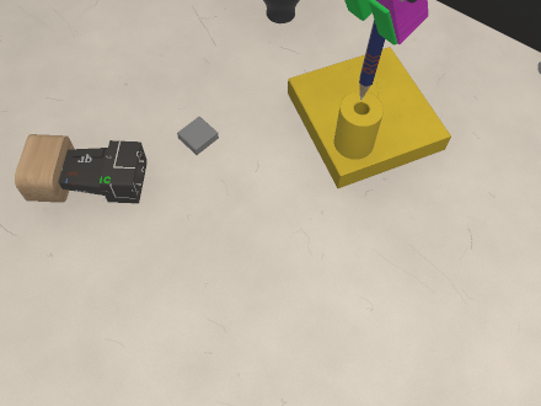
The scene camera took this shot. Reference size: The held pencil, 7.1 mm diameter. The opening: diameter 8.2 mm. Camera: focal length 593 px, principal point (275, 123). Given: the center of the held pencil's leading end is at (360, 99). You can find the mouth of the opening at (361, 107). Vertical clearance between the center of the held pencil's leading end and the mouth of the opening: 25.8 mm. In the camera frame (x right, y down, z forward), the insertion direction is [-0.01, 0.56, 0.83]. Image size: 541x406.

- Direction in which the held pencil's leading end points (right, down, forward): [-0.03, 0.55, 0.84]
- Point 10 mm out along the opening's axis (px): (364, 96)
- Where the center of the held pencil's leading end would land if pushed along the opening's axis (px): (354, 129)

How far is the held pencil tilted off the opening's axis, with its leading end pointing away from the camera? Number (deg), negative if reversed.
1

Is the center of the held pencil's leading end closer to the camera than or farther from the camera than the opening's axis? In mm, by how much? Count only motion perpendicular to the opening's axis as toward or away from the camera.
14.9 mm closer

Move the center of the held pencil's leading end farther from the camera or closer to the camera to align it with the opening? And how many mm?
14.9 mm farther

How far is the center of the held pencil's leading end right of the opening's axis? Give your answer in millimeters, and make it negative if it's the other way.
-1.3
